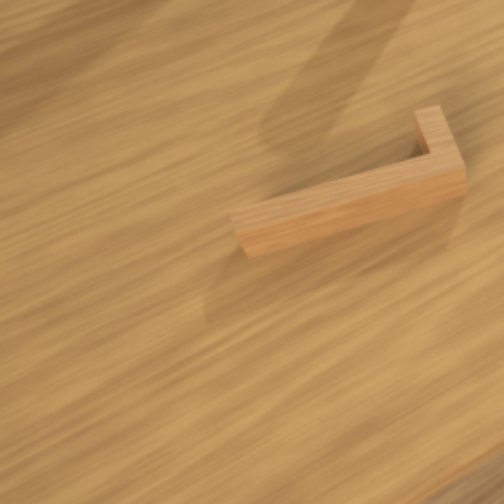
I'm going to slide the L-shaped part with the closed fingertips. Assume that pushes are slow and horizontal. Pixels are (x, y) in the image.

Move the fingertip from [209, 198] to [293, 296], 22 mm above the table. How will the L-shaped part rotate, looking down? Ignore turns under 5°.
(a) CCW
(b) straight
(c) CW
a
